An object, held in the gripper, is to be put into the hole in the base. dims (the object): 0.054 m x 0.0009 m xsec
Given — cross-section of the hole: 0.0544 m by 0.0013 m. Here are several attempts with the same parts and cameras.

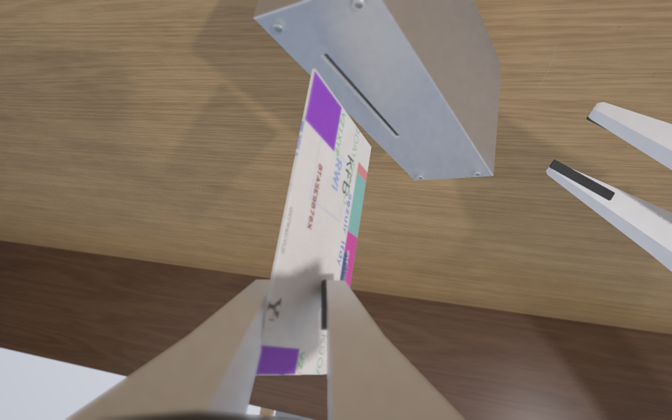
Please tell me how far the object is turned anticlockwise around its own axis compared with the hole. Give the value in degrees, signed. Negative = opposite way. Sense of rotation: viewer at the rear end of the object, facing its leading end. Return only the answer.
-10
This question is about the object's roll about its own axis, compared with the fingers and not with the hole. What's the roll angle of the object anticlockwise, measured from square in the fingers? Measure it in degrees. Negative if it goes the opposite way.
24
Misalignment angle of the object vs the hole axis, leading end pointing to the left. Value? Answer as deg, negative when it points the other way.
1
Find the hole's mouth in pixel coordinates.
(365, 101)
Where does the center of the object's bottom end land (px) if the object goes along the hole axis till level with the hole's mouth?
(350, 93)

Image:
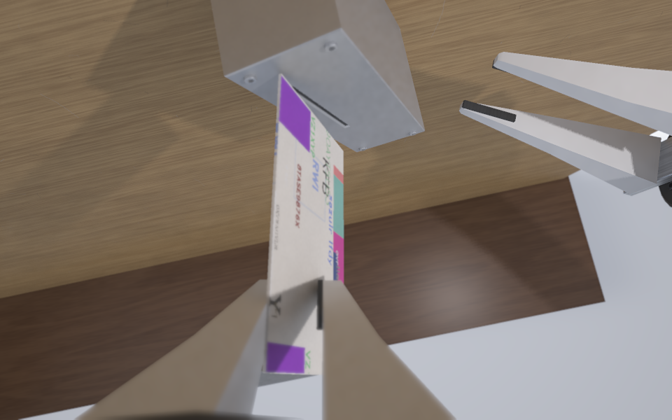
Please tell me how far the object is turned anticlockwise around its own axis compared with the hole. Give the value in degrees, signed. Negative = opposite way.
-2
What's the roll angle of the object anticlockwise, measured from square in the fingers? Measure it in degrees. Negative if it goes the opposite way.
23
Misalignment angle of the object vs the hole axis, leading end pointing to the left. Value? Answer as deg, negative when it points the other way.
-11
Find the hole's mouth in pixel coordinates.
(322, 110)
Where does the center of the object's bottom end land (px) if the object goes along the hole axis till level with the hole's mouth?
(311, 99)

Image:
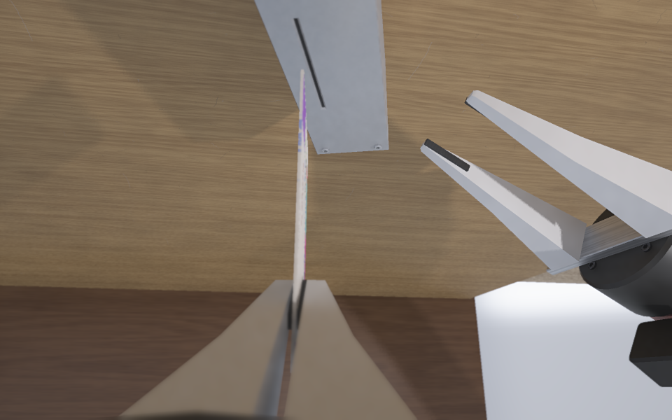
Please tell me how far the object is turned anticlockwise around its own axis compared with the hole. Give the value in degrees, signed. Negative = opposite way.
-10
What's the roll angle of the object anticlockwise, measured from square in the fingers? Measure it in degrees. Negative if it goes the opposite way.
0
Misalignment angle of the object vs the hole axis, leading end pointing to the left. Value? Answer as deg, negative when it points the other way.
0
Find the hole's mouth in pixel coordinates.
(311, 70)
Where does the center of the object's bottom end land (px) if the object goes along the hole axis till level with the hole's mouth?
(306, 62)

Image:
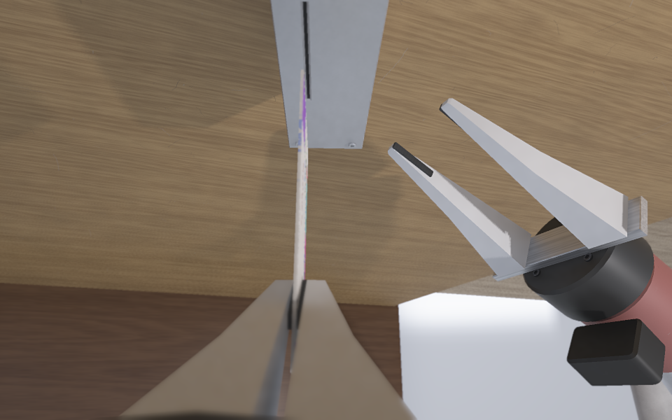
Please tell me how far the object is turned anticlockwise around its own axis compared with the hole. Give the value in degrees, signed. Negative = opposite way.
0
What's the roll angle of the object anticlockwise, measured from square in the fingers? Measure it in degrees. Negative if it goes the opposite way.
0
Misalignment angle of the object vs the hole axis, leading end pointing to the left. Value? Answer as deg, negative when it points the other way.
0
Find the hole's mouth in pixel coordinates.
(306, 58)
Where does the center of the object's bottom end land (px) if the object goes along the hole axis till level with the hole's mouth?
(306, 58)

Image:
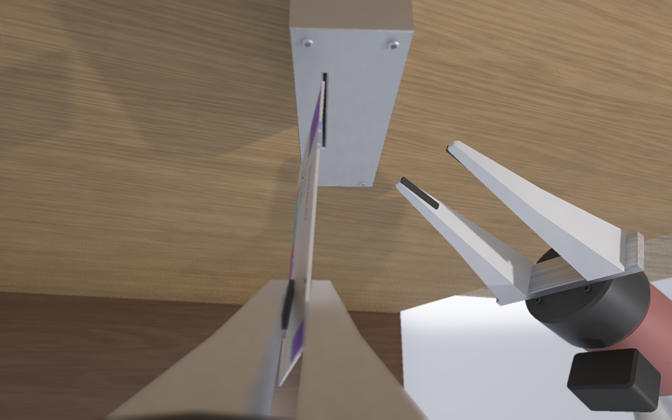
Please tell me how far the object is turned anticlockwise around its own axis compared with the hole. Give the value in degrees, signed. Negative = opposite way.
-10
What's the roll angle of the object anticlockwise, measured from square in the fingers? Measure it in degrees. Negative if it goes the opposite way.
-10
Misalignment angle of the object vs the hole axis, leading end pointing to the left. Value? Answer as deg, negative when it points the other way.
-3
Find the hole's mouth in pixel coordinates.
(324, 116)
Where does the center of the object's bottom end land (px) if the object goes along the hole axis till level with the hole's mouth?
(310, 105)

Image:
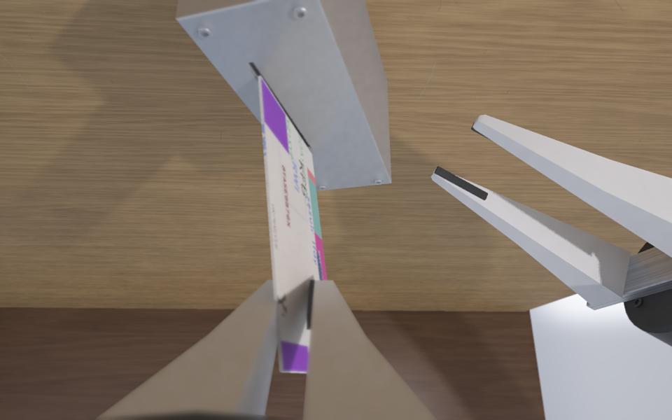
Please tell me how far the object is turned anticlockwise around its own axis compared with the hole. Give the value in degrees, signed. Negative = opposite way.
-1
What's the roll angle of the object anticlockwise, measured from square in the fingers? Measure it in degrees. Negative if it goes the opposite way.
16
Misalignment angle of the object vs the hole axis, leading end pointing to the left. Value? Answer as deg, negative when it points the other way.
7
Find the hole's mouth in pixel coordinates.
(283, 112)
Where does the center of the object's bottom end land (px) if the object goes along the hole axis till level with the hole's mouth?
(288, 119)

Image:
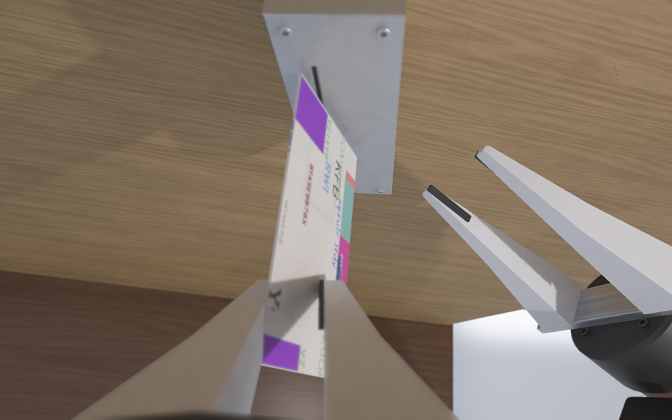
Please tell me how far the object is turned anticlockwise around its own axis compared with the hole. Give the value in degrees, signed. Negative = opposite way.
16
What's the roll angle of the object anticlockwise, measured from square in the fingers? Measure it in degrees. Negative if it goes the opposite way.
23
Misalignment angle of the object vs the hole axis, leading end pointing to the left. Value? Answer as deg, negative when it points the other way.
0
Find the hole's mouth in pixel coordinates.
(322, 115)
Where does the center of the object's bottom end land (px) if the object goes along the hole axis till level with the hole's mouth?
(332, 116)

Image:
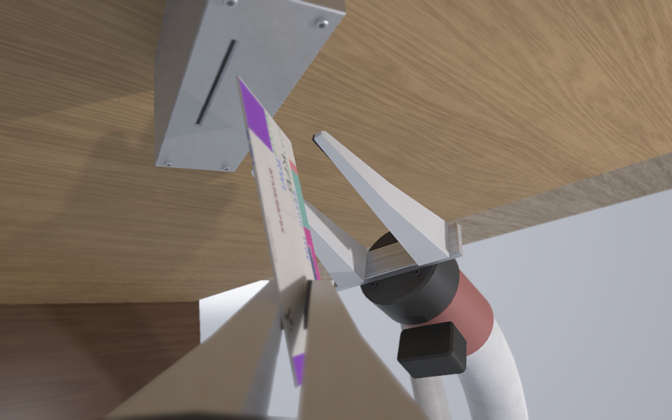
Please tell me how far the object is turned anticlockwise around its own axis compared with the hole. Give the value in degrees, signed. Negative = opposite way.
38
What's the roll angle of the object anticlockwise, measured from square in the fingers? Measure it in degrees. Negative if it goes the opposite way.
13
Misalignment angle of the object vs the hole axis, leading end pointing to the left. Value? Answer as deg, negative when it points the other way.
6
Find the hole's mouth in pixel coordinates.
(213, 89)
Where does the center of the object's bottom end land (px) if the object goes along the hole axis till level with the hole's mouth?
(265, 83)
